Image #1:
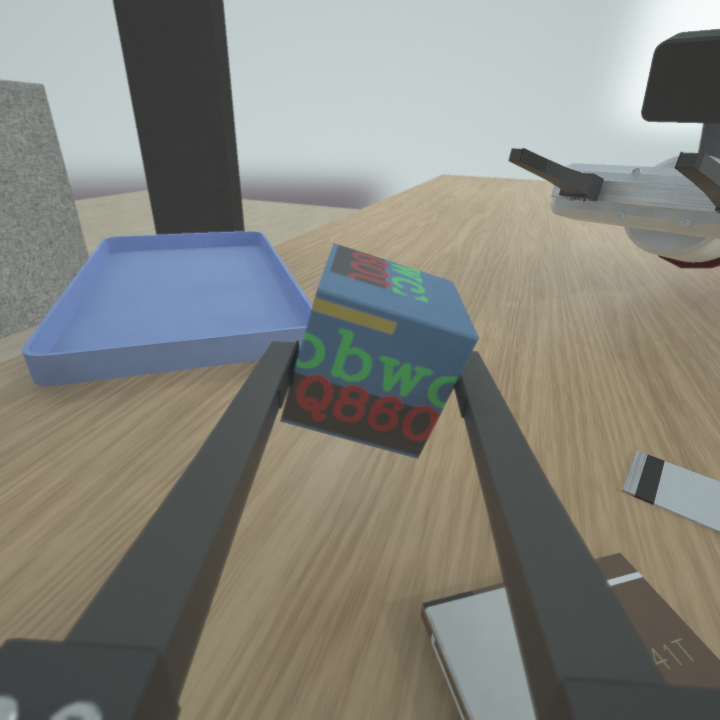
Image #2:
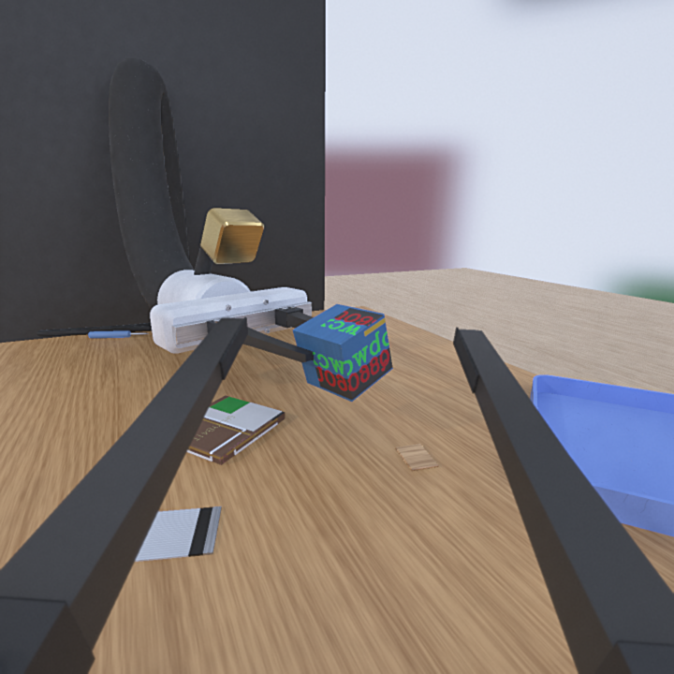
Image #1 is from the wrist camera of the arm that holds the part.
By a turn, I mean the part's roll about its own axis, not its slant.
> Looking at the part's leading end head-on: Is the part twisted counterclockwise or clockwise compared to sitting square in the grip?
Counterclockwise
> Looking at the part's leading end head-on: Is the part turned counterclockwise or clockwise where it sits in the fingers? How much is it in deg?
Counterclockwise, 16 degrees
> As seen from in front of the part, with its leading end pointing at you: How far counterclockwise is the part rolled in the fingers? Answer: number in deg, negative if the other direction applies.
+16
